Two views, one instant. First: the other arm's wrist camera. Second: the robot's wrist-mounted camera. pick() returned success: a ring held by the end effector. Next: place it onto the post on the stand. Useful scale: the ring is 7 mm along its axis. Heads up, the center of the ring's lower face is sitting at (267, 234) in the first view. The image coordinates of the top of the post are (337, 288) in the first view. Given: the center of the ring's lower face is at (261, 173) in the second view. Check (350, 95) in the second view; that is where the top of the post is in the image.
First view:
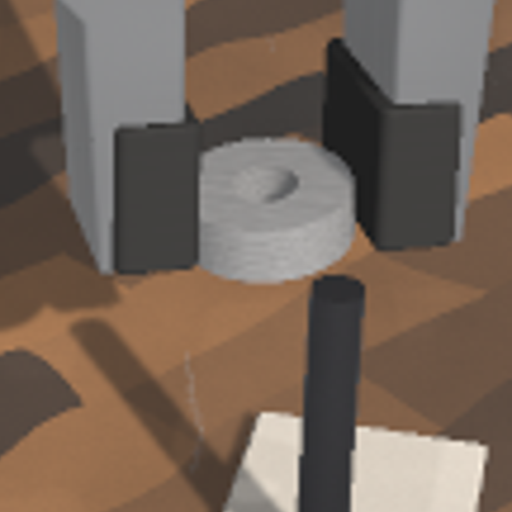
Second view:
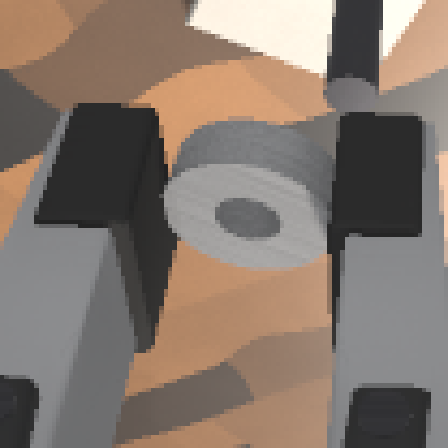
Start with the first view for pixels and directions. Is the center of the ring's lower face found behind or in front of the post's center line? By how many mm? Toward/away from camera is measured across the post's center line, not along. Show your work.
The first view: leading end at (267, 234), post at (337, 288)
The second view: leading end at (261, 173), post at (350, 95)
Let g be the gap along the axis, d the offset away from the first view's camera, and s the offset to the right in the first view
s ≈ -8.6 mm
In the first view it looks 5.5 mm out along the axis: 0.86 g + 0.5 d + 0.01 s = 5.5
In the second view it looks 10.2 mm out along the axis: 0.71 g - 0.69 d + 0.16 s = 10.2
Solving: g = 10.2 mm, d = -6.3 mm
So: In front, 6.3 mm
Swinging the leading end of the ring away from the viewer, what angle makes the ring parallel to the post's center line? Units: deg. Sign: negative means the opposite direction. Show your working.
Leading end at (267, 234)
10 mm back along its center line: (263, 160)
If it were straight, that would be at (271, 157)
The difference has a component of 2.9 px toward the viewer
At about 4.03 px/mm, that's 2.9 / 4.03 = 0.7 mm
Its back end leans asin(0.7 / 10) = 4° that way, so its leading end points away from the viewer
So: -4
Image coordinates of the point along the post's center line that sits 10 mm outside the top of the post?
(342, 214)
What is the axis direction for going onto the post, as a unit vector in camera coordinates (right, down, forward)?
[-0.03, 0.92, 0.40]
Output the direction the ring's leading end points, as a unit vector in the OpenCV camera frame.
[0.06, 0.89, 0.46]
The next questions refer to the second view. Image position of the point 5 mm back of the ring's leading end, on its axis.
(251, 206)
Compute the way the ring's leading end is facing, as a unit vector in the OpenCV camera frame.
[0.11, -0.73, 0.68]
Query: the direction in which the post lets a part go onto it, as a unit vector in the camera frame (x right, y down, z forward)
[0.00, -0.70, 0.71]
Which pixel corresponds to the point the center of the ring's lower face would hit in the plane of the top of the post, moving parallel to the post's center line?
(270, 112)
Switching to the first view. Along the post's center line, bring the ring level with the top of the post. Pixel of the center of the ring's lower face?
(263, 311)
